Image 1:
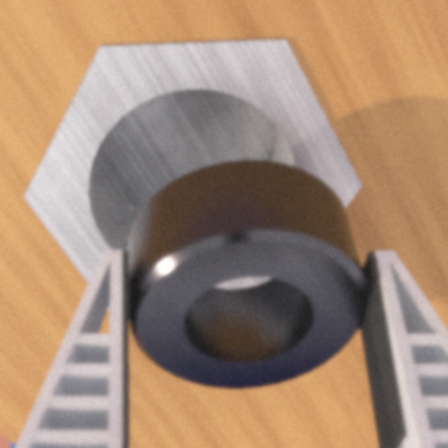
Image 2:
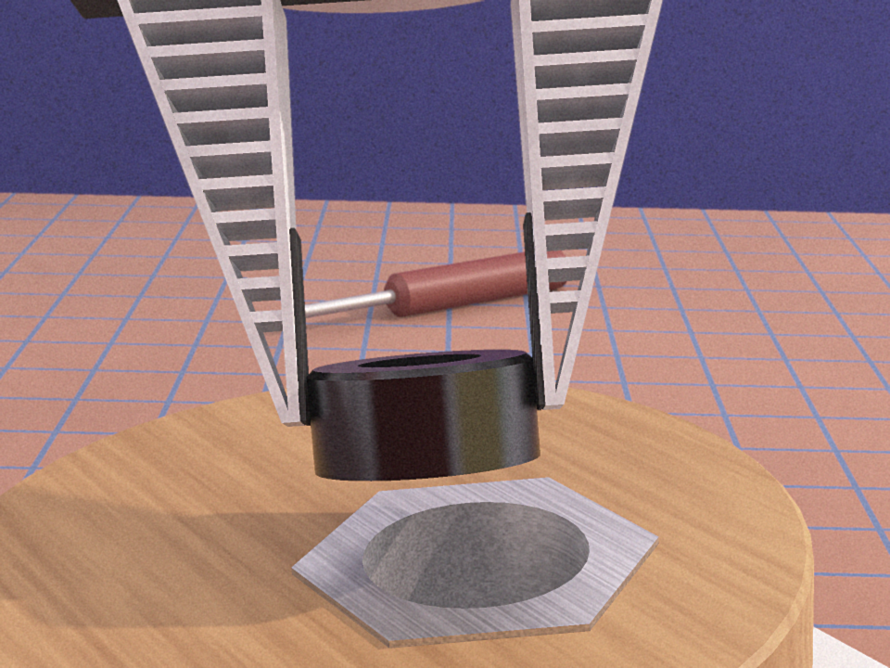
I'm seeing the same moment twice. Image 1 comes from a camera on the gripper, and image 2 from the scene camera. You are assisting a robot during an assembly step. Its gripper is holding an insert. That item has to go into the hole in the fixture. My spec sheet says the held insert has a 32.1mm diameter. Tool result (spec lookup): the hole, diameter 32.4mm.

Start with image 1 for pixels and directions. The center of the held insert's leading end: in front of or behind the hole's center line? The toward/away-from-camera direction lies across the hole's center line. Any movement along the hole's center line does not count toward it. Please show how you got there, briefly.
Image 1: leading end at (237, 247), hole at (192, 191)
Image 2: leading end at (427, 462), hole at (475, 552)
Let g be the gap along the axis, d the offset away from image 1's camera, and s the offset to the right in image 1
s ≈ 5.1 mm
In image 1 it looks 9.0 mm out along the axis: 0.4 g + 0.91 d - 0.04 s = 9.0
In image 2 it looks 12.9 mm out along the axis: 0.89 g + 0.45 d - 0.11 s = 12.9
Solving: g = 12.9 mm, d = 4.5 mm
So: Behind
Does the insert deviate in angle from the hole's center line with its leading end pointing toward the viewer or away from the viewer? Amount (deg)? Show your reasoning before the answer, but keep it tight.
If it were straight, the insert would be seen about 28° from end-on
It's seen about 45° from end-on
Its rear end leans 45 - 28 = 17° away from the viewer, so its leading end points toward the viewer
So: Toward, 17 deg
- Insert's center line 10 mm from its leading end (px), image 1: (245, 297)
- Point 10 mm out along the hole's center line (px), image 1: (196, 218)
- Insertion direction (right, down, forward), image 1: [0.00, -0.53, 0.85]
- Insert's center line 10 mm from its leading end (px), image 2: (422, 392)
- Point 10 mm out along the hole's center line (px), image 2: (471, 488)
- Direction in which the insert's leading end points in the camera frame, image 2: [0.08, 0.99, 0.06]
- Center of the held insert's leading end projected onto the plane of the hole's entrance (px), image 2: (433, 544)
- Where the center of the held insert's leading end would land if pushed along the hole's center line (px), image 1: (229, 210)
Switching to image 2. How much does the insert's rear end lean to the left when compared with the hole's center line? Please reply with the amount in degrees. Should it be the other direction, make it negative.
1
